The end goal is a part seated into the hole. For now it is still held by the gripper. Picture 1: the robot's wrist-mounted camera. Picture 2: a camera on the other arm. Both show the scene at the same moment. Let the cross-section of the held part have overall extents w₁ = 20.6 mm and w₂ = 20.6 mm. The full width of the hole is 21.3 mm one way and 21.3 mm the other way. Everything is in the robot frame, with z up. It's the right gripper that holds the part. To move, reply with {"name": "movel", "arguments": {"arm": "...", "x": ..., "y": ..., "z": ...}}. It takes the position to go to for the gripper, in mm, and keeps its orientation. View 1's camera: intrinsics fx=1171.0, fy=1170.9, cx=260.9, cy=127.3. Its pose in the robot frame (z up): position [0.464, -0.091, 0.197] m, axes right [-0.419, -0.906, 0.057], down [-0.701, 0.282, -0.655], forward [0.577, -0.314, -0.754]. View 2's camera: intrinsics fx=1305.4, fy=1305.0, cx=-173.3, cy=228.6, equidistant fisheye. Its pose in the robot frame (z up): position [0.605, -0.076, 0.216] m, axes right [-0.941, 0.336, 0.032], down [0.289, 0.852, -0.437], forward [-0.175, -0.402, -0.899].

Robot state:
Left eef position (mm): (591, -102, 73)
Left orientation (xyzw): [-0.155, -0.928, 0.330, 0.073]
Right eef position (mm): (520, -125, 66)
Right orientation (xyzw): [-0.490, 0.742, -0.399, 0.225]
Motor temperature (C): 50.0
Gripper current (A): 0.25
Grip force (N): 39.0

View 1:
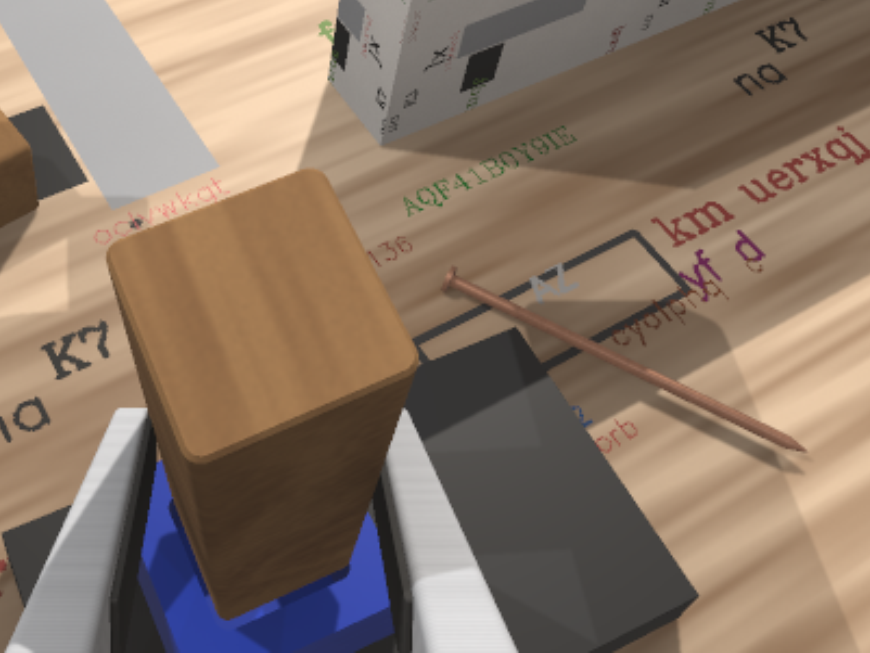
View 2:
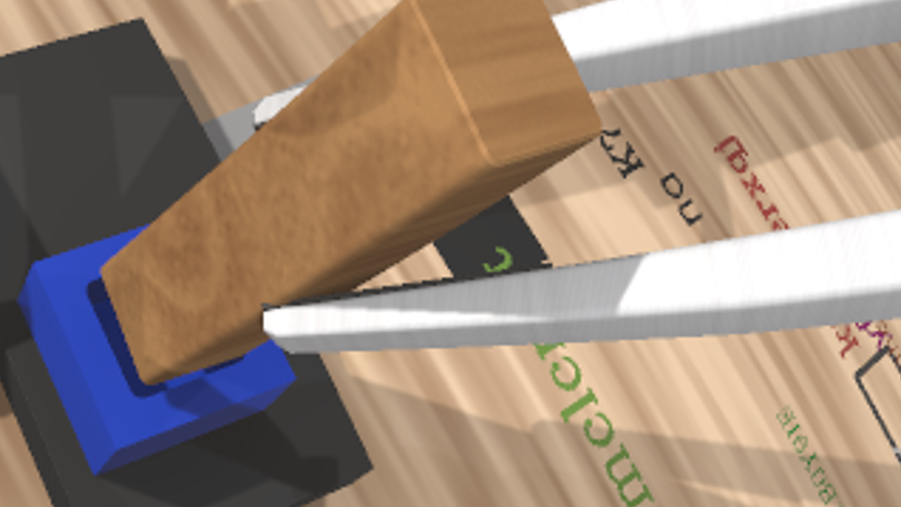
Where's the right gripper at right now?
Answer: (520, -125, 66)
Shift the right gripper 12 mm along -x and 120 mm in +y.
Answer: {"name": "movel", "arguments": {"arm": "right", "x": 508, "y": -5, "z": 66}}
